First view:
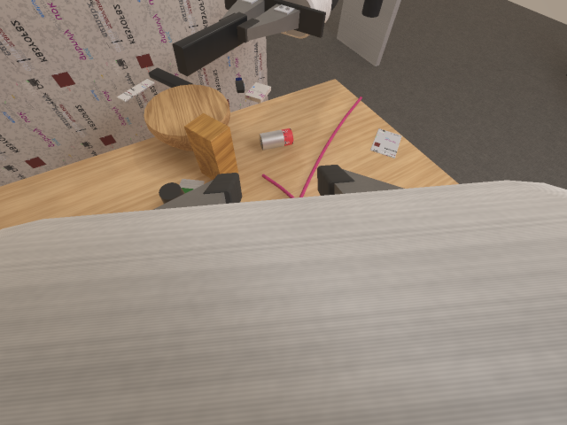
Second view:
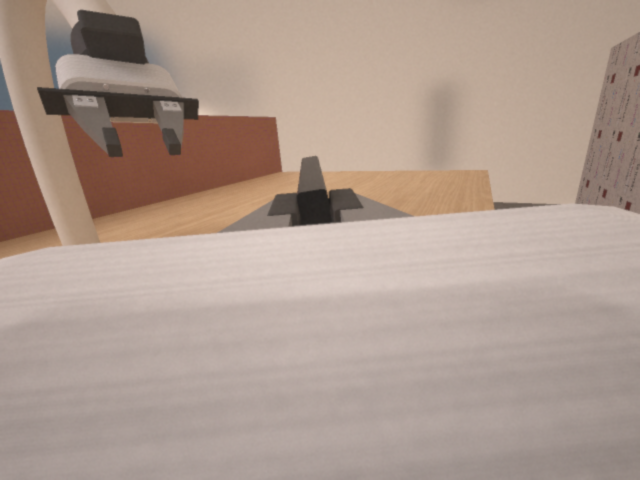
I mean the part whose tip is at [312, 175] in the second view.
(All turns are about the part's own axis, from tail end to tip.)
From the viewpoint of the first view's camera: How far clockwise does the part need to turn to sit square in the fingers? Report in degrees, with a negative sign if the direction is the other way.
-5
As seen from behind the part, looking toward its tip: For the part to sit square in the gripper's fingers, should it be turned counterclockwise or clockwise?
clockwise
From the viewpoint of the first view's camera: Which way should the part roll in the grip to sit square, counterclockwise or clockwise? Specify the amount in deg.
counterclockwise, 5°
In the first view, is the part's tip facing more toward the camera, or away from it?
toward
